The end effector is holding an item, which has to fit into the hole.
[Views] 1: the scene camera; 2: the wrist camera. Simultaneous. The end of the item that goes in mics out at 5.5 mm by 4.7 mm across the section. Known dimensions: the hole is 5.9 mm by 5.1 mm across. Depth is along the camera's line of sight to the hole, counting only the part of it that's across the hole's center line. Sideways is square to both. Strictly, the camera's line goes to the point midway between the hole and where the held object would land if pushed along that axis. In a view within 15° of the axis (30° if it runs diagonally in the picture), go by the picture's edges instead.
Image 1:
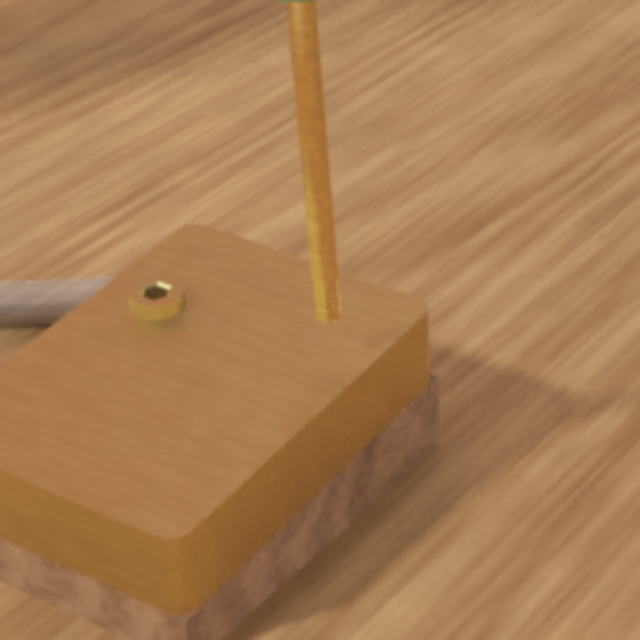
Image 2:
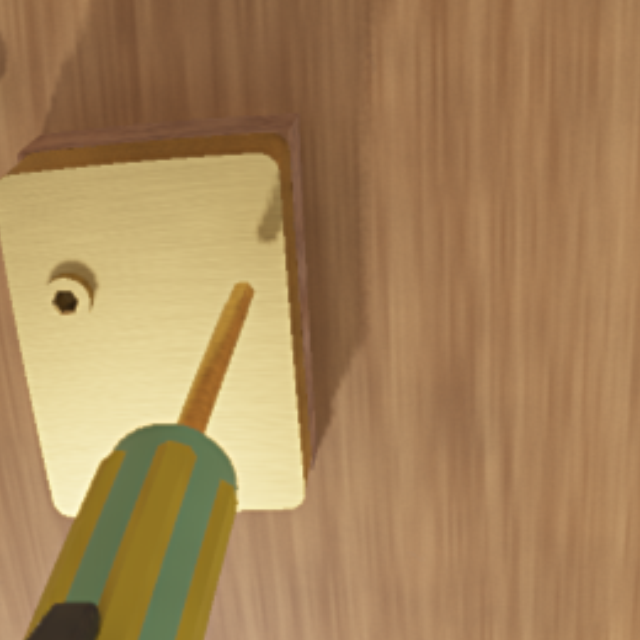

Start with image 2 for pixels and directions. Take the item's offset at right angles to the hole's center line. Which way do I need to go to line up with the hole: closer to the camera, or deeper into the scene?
Deeper into the scene.
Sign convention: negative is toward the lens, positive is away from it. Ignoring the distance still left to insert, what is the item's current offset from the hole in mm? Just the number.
-27
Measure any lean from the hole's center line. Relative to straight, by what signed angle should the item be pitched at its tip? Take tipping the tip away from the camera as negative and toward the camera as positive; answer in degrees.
-2°
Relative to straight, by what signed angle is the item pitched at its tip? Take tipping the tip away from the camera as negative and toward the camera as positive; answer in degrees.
+2°
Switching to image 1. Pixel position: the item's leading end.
(328, 316)
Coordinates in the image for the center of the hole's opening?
(155, 290)
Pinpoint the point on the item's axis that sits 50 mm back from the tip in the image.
(309, 99)
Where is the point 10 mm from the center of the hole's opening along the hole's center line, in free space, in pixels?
(151, 251)
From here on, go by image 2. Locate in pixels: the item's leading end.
(243, 291)
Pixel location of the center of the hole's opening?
(65, 302)
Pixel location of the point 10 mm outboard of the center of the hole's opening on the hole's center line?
(53, 319)
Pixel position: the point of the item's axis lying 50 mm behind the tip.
(200, 401)
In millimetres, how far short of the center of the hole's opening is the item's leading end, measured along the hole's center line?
7 mm
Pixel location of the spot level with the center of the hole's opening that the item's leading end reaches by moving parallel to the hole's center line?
(247, 279)
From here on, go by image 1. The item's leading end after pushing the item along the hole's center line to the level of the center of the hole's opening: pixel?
(330, 344)
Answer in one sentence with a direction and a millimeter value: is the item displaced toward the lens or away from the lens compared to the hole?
It is displaced 25 mm toward the lens.
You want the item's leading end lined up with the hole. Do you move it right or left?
left
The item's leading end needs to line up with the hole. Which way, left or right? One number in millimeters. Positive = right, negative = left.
-36
